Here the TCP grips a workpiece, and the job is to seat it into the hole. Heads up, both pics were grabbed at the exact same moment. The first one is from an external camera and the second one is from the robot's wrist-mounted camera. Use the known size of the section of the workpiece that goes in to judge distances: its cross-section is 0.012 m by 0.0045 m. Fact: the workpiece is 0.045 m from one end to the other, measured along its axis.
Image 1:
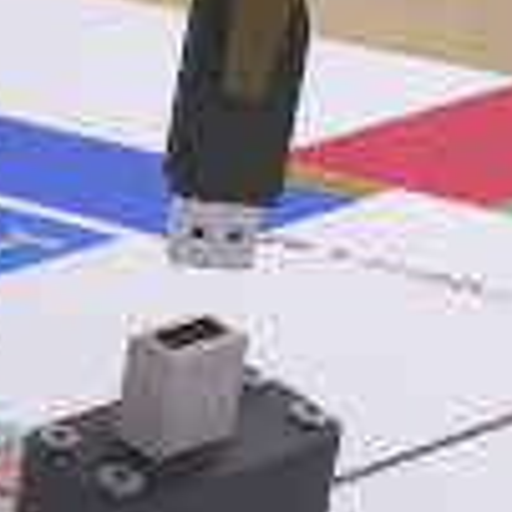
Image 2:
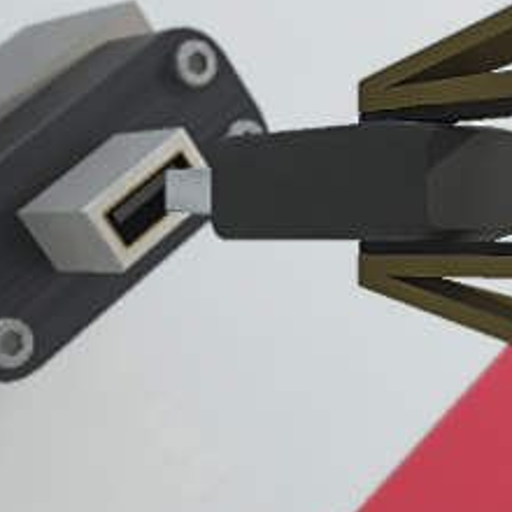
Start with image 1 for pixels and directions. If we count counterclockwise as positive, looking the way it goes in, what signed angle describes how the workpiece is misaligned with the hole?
-37°
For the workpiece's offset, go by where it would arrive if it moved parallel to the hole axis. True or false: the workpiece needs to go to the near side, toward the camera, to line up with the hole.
True
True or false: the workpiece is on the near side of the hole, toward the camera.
False
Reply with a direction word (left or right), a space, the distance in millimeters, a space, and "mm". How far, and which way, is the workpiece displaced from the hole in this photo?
right 0.7 mm
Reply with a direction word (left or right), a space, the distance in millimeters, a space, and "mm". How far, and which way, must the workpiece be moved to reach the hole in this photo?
left 0.7 mm
